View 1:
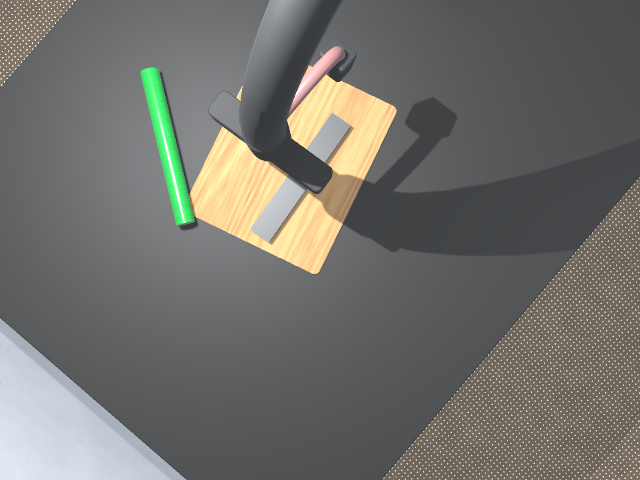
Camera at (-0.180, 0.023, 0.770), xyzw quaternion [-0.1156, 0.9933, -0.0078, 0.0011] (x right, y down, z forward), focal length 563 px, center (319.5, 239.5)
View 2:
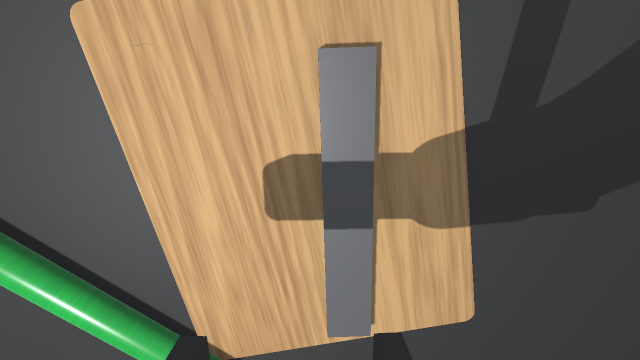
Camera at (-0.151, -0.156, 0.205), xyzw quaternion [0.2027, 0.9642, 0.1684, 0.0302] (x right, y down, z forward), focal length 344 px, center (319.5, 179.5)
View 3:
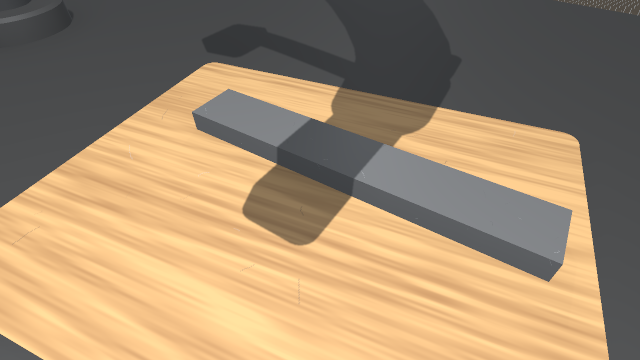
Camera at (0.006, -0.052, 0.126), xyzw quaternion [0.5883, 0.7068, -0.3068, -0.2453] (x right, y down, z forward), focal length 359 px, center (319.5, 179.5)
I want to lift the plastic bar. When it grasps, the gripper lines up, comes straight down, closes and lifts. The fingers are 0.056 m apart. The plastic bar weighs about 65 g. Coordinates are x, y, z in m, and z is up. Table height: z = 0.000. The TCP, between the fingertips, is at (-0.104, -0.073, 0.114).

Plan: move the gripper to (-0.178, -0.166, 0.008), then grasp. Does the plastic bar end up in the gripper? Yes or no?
No

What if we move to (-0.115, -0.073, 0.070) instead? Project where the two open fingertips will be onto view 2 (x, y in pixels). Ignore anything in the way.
(258, 267) and (380, 265)

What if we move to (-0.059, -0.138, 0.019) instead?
(129, 158) and (229, 157)
